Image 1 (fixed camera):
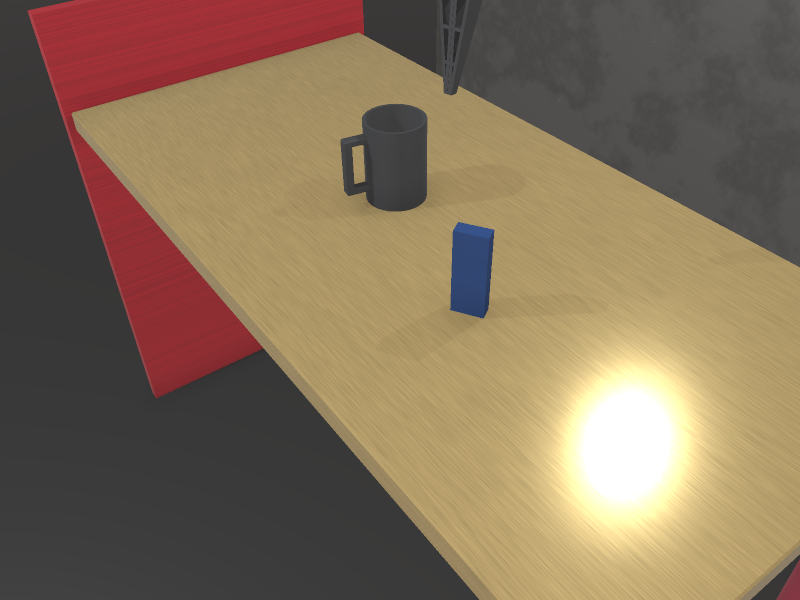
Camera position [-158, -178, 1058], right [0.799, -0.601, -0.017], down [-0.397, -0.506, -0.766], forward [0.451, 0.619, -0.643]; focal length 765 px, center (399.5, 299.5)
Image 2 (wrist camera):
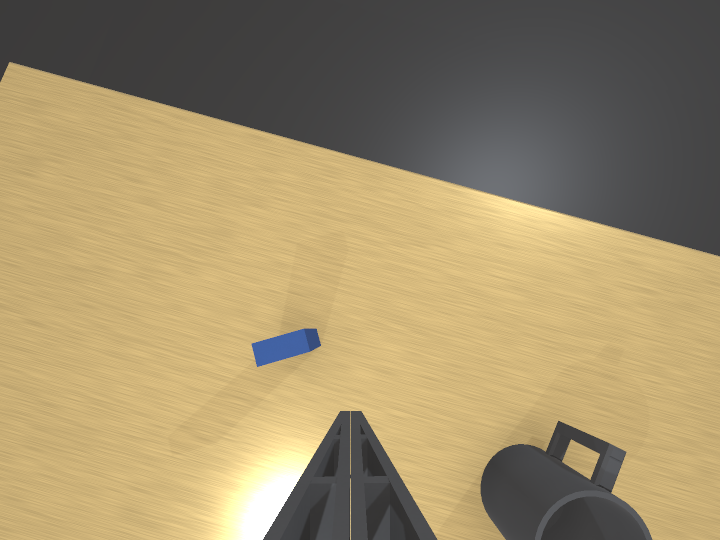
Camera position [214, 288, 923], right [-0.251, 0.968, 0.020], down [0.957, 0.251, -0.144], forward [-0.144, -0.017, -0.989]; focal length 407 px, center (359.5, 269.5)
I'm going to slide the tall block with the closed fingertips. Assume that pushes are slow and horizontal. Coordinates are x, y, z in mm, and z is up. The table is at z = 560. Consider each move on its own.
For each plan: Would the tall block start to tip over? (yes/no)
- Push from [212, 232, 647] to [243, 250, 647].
yes
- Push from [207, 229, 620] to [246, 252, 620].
yes
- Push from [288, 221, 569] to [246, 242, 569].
no
